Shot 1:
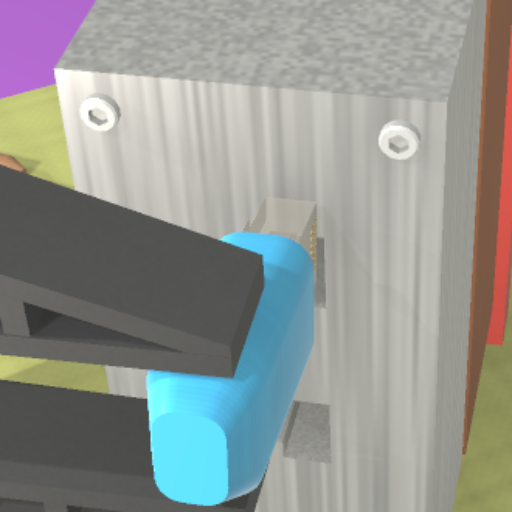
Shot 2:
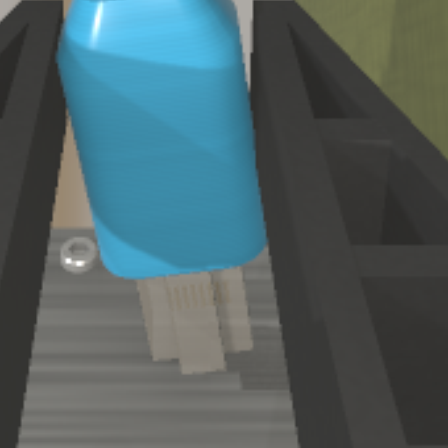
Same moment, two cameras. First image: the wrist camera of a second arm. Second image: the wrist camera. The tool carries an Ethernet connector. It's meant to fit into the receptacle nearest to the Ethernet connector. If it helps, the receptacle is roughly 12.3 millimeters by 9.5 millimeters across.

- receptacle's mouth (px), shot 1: (298, 270)
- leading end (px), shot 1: (291, 238)
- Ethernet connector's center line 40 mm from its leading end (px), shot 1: (209, 418)
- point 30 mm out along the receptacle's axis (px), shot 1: (244, 428)
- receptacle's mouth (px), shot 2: (261, 345)
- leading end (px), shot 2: (202, 332)
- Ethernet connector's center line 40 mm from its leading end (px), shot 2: (149, 41)
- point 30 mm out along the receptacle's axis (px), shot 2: (272, 134)
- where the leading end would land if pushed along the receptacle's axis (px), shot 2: (201, 345)
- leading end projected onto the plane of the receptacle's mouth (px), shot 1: (295, 228)
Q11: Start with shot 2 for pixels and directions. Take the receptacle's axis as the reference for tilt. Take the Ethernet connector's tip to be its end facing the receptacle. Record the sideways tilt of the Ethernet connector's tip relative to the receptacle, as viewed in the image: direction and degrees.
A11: Right, 9°
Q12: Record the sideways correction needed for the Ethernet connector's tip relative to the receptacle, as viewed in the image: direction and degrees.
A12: Left, 9°
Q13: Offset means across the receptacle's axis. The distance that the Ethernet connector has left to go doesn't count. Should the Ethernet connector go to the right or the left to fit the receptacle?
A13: It should go to the right.
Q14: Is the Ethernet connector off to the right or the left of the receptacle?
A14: It's off to the left.
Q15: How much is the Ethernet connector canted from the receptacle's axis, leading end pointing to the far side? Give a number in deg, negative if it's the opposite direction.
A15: 1
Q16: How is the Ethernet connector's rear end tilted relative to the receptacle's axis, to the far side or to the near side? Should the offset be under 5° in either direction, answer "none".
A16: none
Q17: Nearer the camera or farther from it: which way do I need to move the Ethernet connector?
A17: Farther from it.
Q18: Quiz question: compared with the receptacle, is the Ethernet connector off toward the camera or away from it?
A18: Toward it
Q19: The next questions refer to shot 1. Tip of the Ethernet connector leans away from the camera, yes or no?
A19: Yes
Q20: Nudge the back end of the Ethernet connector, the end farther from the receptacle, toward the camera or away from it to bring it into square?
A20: Away from it
